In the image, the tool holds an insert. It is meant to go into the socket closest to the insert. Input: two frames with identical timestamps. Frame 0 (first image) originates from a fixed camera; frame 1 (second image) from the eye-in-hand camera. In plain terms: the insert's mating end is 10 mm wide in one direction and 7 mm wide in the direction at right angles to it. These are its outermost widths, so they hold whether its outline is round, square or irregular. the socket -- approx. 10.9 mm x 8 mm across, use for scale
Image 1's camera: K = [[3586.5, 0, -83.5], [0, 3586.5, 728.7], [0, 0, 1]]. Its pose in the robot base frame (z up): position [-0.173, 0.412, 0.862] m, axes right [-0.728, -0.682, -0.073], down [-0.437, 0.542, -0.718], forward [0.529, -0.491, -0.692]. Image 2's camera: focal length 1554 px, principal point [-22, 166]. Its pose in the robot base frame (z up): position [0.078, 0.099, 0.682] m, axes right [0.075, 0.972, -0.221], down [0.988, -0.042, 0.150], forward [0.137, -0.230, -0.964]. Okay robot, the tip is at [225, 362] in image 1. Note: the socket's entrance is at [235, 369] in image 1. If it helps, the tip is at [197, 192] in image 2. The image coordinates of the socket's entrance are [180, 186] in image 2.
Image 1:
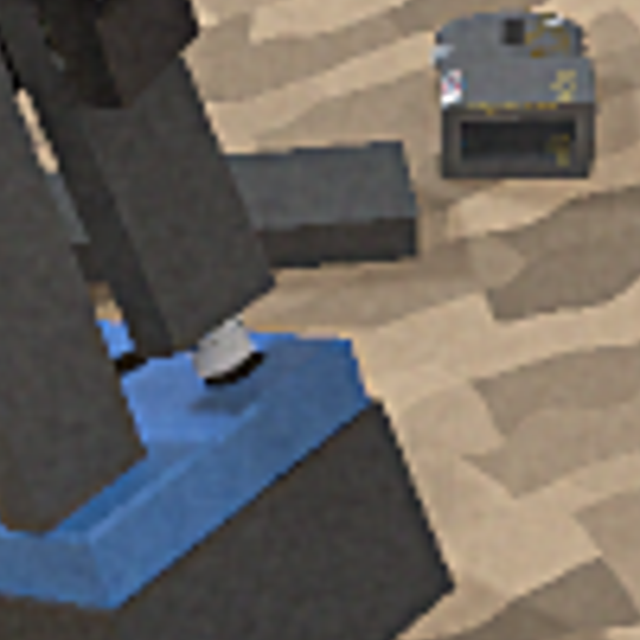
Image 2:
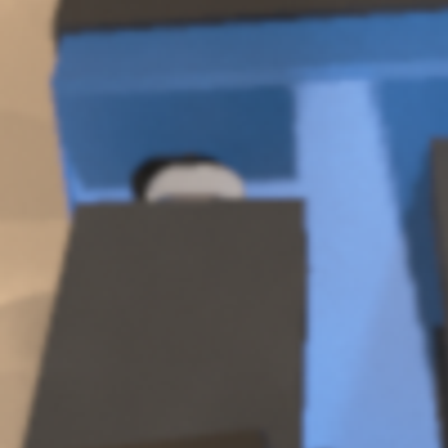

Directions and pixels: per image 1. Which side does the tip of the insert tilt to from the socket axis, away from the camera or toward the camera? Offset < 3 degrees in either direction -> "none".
Toward
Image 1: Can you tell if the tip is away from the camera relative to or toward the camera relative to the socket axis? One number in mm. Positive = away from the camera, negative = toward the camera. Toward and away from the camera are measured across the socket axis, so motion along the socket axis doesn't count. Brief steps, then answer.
Image 1: tip at [225, 362], socket at [235, 369]
Image 2: tip at [197, 192], socket at [180, 186]
Let g be the gap along the axis, d the offset away from image 1's camera, and s the offset to the right in image 1
s ≈ -1.1 mm
In image 1 it looks 1.5 mm out along the axis: 0.92 g + 0.38 d = 1.5
In image 2 it looks 0.4 mm out along the axis: 0.53 g + 0.74 d - 0.41 s = 0.4
Solving: g = 2.4 mm, d = -1.8 mm
Final answer: -1.8
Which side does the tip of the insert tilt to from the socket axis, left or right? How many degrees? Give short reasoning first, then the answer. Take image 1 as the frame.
Tip at [225, 362]
30 mm back along its center line: [150, 183]
If it were straight, that would be at [163, 184]
The difference has a component of 11.6 px left
At about 6.8 px/mm, that's 11.6 / 6.8 = 1.7 mm
Its rear end leans asin(1.7 / 30) = 3° that way, so its tip points right
Final answer: Right, 3 degrees
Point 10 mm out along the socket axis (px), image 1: [215, 311]
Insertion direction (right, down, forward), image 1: [0.34, 0.83, 0.44]
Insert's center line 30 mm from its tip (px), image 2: [171, 404]
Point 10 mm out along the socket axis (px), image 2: [173, 238]
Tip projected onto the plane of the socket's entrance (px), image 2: [199, 180]
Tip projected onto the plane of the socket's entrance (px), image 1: [230, 376]
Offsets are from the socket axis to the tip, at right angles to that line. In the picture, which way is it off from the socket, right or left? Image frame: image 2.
right
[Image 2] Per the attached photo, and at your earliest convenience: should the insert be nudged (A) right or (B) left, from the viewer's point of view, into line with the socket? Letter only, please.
B
